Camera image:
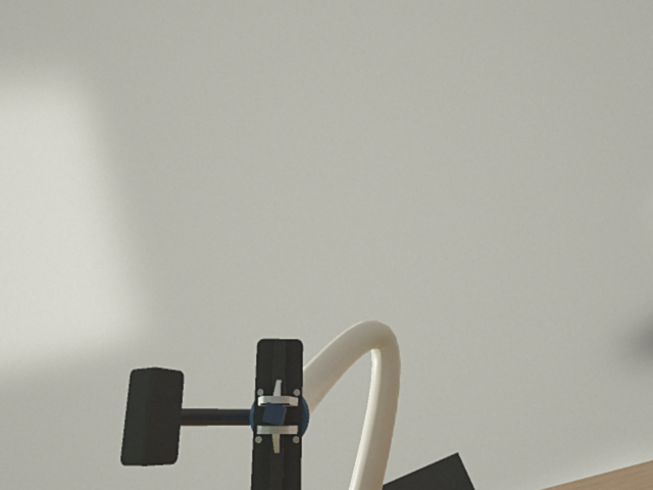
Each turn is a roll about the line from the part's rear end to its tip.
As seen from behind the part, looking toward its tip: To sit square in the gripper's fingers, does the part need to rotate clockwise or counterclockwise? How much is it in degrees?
13 degrees clockwise

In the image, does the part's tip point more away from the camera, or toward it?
Toward

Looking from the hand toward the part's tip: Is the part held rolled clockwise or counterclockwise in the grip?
Counterclockwise
